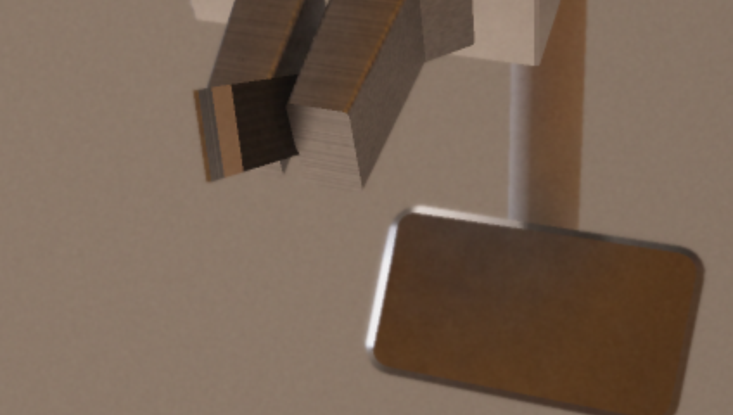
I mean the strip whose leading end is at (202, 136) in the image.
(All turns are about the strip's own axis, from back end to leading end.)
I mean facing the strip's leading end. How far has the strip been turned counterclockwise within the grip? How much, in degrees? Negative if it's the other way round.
17.1
